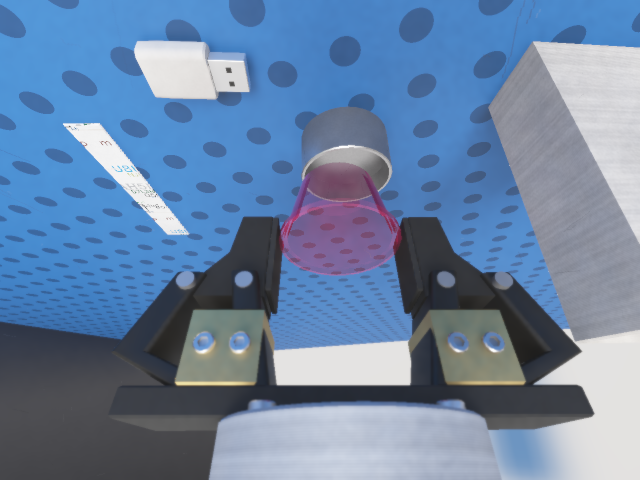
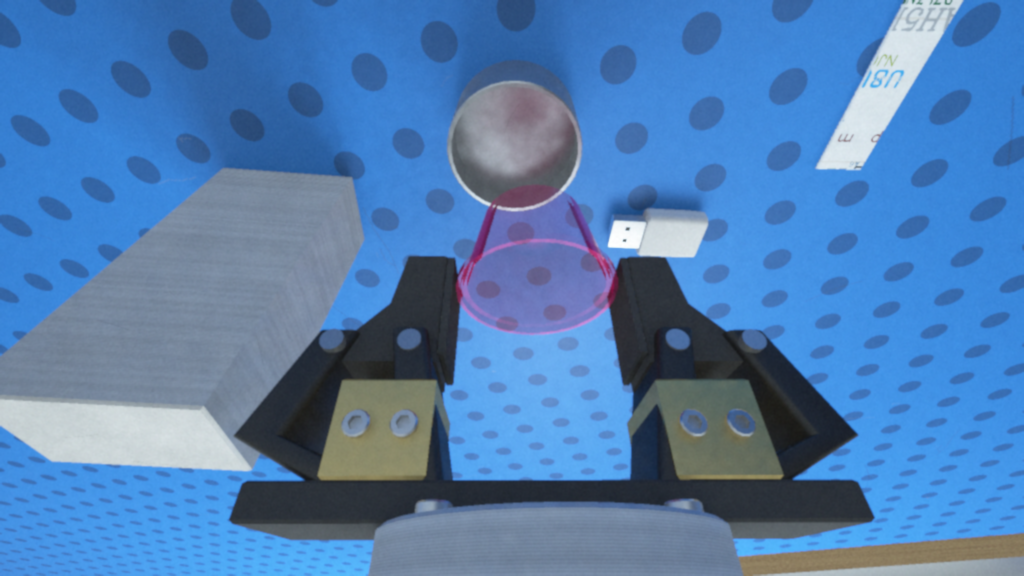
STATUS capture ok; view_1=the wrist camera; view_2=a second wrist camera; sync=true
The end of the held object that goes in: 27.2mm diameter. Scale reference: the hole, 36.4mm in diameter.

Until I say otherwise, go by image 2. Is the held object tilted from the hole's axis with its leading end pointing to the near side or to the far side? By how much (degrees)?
11° to the near side

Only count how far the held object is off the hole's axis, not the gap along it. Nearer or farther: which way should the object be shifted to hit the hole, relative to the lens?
Nearer

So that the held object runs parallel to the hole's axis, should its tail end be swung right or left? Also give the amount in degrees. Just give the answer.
1° left
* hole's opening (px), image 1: (346, 178)
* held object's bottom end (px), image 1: (337, 191)
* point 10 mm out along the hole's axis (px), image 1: (348, 197)
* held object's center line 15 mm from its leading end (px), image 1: (338, 222)
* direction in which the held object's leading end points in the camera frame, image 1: [0.00, -0.79, 0.61]
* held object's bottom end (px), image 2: (533, 223)
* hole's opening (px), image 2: (514, 153)
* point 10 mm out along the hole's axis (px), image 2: (514, 169)
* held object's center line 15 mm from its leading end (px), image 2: (535, 264)
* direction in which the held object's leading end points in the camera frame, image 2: [0.00, -0.79, 0.61]
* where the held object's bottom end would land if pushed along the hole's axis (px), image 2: (532, 194)
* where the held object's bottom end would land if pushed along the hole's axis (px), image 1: (335, 157)

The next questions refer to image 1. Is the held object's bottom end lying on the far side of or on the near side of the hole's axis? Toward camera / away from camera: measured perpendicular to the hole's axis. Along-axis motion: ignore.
near side
